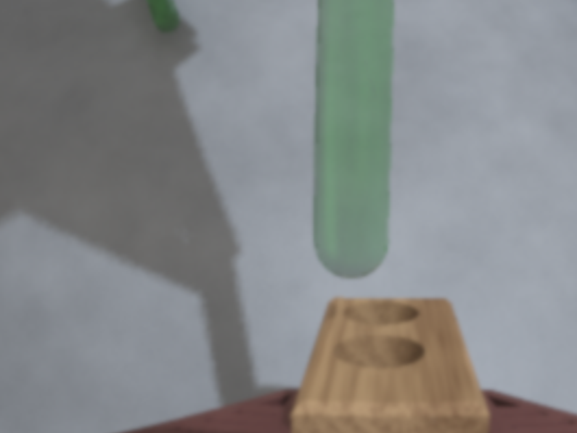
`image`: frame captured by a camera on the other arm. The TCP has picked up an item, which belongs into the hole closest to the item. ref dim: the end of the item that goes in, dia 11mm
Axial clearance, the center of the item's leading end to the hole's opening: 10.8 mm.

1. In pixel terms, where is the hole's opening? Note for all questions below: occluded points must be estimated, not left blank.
(379, 350)
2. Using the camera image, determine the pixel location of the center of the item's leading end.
(350, 276)
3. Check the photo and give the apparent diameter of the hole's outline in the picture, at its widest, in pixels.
92 px
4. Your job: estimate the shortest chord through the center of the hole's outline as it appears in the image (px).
33 px
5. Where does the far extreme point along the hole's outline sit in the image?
(378, 334)
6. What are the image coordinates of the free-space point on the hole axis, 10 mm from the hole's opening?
(379, 286)
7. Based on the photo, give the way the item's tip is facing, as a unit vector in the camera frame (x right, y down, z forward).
[-0.02, 0.99, 0.13]
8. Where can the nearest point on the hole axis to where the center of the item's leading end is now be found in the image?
(379, 281)
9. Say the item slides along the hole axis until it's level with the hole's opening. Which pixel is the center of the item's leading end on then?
(351, 344)
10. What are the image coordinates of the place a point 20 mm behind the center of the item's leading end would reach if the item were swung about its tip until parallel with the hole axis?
(350, 142)
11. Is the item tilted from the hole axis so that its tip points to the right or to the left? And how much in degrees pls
Left, 1 degree
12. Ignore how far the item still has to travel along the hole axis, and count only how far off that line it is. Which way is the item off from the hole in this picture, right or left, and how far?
Left, 4 mm
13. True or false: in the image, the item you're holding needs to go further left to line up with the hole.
False
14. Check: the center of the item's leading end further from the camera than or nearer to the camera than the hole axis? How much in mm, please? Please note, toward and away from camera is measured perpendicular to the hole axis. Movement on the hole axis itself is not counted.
Further, 3 mm
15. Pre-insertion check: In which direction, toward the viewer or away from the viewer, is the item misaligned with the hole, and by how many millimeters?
Away from the viewer, 3 mm
